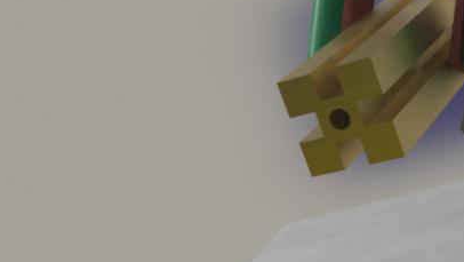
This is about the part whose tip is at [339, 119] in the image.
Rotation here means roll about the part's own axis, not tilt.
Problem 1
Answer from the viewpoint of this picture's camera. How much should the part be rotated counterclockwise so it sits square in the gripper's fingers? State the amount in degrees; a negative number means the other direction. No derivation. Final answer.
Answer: -16.2

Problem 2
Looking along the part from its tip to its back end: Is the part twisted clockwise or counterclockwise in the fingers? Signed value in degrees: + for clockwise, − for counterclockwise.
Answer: -16.2
